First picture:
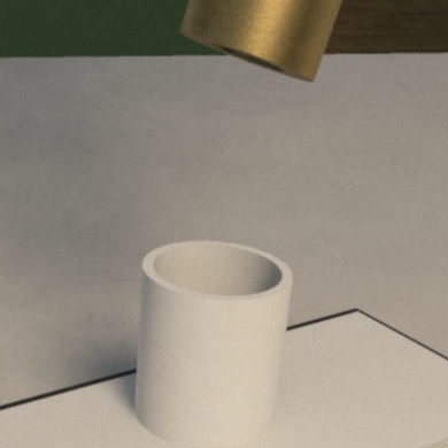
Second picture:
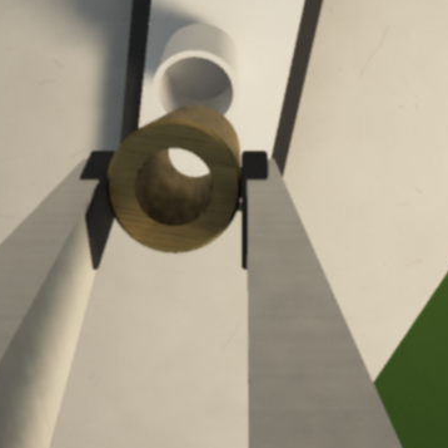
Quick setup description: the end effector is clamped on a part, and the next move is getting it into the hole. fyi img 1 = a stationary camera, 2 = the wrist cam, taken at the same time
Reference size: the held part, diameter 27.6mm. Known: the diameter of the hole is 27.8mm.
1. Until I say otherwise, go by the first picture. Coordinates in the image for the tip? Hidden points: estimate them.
[246, 57]

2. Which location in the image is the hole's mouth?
[218, 269]

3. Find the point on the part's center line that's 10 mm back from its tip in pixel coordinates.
[264, 5]

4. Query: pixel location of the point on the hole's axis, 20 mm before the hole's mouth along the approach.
[226, 179]

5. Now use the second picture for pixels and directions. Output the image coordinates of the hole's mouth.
[195, 92]

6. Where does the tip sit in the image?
[194, 150]

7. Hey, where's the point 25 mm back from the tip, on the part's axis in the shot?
[188, 162]

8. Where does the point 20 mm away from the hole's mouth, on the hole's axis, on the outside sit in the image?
[191, 114]

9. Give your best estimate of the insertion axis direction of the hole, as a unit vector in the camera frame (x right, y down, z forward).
[0.00, -0.45, 0.90]

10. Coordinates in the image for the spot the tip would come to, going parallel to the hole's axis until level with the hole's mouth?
[203, 93]

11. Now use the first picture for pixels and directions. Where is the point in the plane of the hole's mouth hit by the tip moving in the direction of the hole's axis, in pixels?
[226, 274]

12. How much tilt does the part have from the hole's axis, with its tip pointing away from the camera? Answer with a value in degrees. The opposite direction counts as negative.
-16

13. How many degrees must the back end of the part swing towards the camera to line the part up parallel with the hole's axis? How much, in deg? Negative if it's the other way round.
16

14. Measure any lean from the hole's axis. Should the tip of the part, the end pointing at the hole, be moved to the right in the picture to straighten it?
Yes
